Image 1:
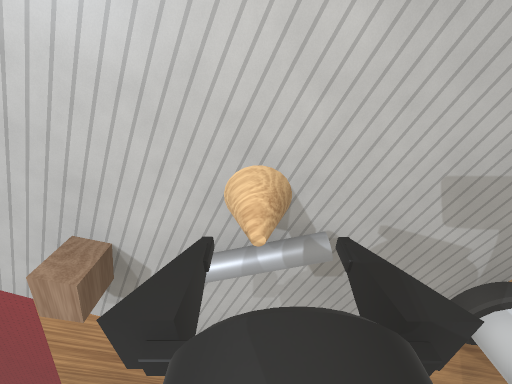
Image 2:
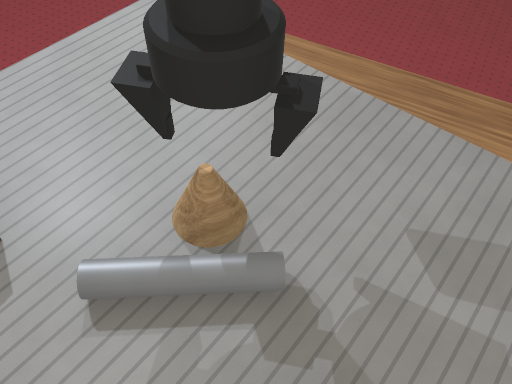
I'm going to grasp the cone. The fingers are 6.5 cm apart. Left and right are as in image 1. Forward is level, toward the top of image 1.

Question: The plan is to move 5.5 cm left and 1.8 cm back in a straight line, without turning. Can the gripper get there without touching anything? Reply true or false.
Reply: true
